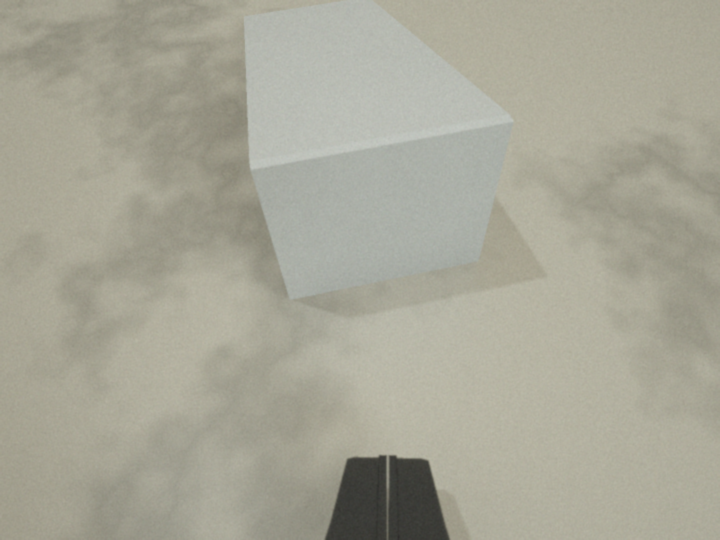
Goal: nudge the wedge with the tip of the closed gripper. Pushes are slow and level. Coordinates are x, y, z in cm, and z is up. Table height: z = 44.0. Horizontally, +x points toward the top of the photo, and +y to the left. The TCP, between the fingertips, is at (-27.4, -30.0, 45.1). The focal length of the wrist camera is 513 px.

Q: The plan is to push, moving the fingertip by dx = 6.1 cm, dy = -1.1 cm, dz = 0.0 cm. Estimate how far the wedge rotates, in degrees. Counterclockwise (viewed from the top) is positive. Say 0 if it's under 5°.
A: 7

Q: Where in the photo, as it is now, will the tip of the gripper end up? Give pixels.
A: (428, 194)

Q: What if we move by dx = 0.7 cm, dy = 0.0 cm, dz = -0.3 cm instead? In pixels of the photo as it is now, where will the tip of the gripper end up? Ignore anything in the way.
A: (386, 434)
